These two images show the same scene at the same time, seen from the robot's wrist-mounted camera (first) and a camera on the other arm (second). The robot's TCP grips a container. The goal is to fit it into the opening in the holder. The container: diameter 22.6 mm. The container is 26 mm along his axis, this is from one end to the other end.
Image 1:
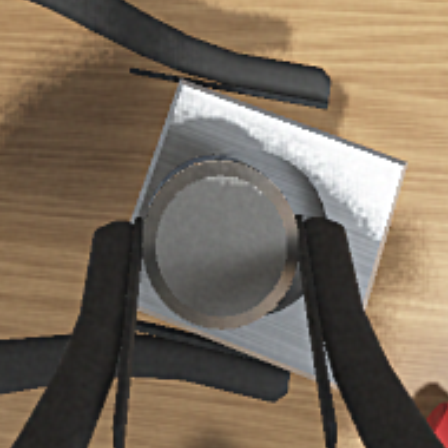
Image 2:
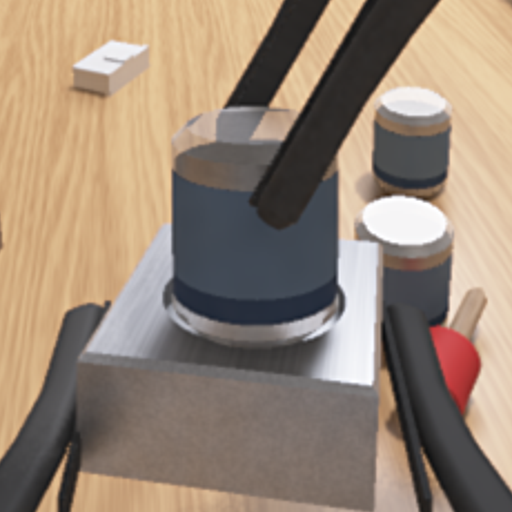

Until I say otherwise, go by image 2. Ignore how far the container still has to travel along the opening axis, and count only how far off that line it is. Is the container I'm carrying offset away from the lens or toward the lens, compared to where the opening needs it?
It's offset toward the lens.
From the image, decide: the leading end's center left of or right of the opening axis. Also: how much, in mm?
0.2 mm right
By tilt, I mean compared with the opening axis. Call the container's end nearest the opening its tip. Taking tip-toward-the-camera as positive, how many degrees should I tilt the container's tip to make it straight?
-2.3 degrees
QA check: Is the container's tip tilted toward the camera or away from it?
The tip is tilted 2.3° toward the camera.
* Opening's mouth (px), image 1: x=249, y=231
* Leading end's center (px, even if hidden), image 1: x=213, y=224
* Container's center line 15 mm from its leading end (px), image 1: x=217, y=235
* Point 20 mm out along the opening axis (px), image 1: x=254, y=248
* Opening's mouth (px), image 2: x=254, y=295
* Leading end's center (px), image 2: x=255, y=313
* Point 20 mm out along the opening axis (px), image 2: x=257, y=161
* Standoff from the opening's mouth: 0.6 mm
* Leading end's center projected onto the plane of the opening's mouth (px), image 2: x=255, y=317
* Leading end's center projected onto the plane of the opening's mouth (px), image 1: x=213, y=224
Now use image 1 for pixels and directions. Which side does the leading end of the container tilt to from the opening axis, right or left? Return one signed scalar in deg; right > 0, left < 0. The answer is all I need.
-2.5
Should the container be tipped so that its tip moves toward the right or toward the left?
Its tip should move toward the right.
